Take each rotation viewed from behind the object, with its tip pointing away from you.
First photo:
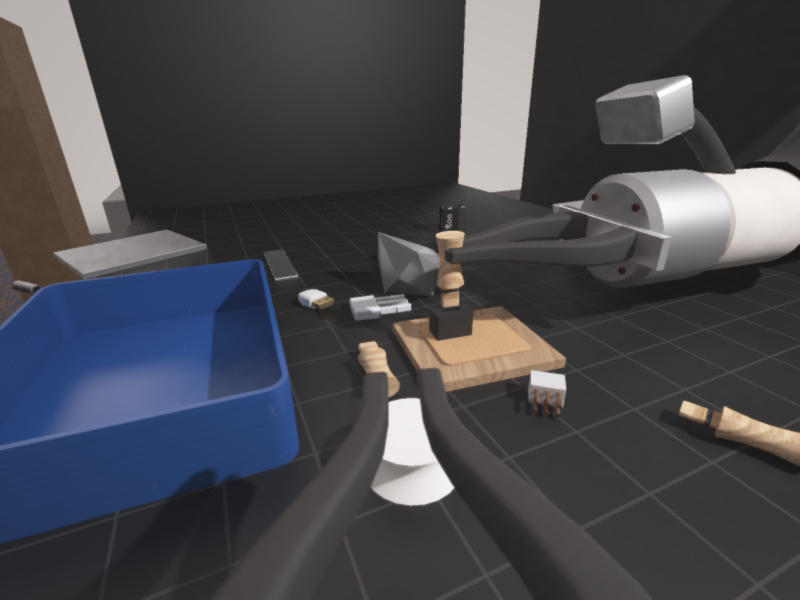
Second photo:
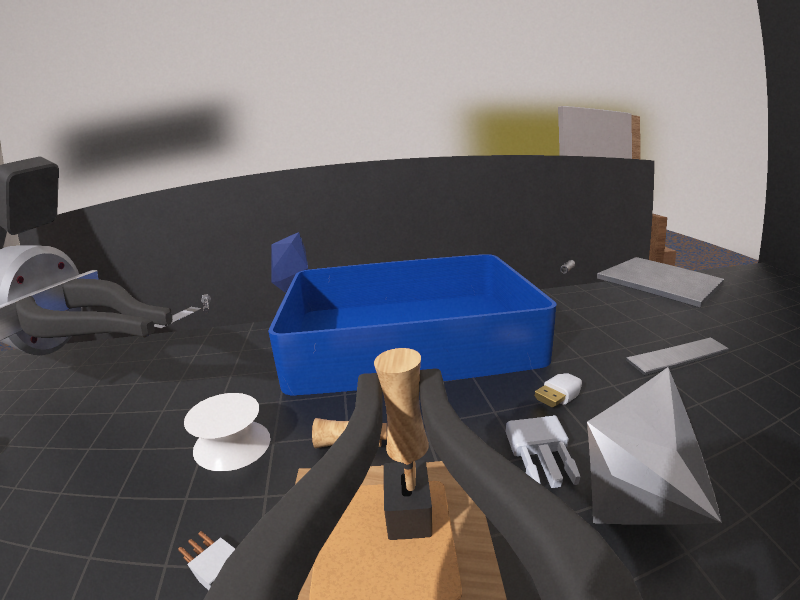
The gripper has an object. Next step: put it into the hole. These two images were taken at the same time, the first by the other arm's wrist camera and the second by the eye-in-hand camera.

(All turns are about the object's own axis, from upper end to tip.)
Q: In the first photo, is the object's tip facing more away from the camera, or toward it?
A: Away
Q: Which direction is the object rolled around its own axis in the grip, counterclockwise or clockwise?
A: Clockwise
